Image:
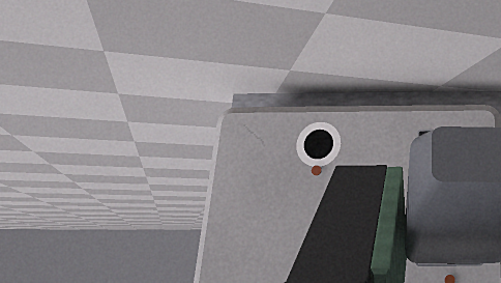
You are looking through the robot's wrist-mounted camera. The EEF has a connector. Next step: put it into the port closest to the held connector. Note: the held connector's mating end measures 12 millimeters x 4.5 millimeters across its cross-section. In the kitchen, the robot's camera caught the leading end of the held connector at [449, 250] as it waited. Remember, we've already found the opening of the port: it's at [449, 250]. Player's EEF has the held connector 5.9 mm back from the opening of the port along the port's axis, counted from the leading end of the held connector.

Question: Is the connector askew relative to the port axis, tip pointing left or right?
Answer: Left

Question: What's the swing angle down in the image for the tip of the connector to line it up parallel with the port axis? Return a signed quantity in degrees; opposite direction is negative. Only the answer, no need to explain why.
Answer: -14

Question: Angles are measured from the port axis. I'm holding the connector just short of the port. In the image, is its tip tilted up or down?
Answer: Down

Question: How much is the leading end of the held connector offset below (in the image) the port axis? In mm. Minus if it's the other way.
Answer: +0.2
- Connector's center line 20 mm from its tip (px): [459, 217]
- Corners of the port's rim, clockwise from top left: [417, 236], [481, 235], [482, 263], [417, 264]
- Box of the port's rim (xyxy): [417, 235, 482, 264]
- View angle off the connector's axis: 15°
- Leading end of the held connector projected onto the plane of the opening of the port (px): [449, 250]
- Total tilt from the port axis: 14°
